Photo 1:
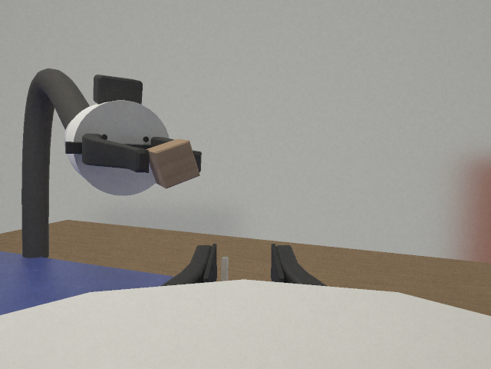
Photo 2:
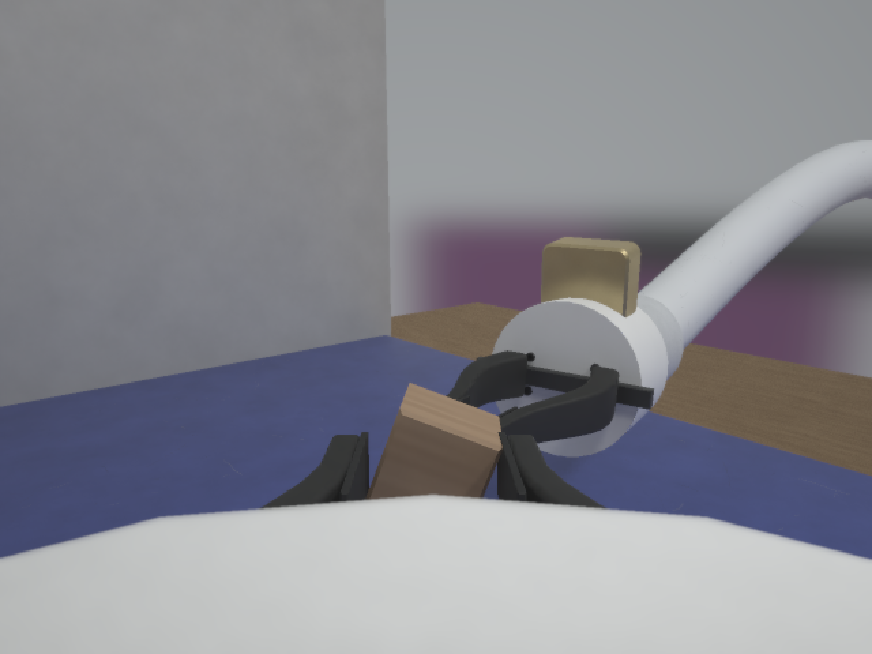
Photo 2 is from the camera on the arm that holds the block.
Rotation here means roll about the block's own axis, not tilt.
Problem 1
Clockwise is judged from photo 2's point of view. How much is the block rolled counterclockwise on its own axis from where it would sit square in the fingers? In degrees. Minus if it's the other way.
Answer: -20.6

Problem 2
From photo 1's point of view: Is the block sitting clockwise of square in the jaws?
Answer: no

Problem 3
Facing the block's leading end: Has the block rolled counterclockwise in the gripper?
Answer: yes

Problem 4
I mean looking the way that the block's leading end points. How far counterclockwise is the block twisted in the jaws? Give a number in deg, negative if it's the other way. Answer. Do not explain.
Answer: -20.6

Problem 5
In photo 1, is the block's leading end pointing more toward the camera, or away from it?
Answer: toward
